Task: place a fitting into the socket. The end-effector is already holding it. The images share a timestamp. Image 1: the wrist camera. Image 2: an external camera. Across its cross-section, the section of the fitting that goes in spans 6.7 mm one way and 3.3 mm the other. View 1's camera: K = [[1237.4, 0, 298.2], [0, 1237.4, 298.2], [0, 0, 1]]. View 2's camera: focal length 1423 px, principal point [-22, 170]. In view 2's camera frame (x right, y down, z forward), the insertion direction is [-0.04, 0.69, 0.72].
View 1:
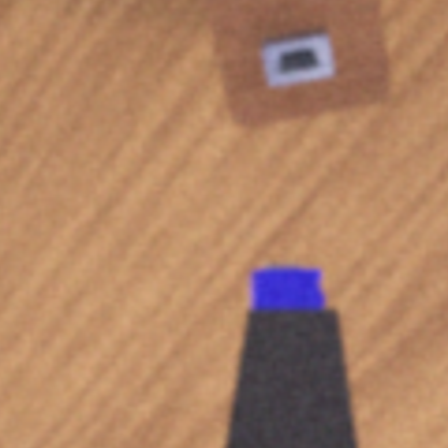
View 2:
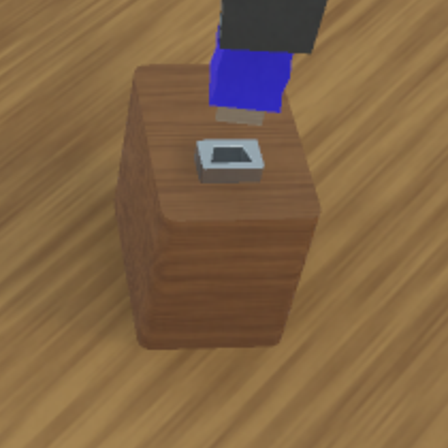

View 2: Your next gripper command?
Twist the fitting 10° counterclockwise, as seen from its rear end. Shift the fitting 21 mm away from the camera. Then guide it straight in.
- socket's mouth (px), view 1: [298, 61]
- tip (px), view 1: [283, 271]
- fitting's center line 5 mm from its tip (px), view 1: [285, 291]
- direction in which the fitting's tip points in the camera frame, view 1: [-0.06, -0.59, 0.80]
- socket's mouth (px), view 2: [230, 154]
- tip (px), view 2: [237, 115]
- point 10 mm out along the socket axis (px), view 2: [240, 111]
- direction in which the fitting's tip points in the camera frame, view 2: [-0.04, 0.68, 0.73]
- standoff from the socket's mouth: 28 mm
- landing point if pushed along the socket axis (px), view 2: [208, 243]
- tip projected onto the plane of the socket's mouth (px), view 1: [275, 176]
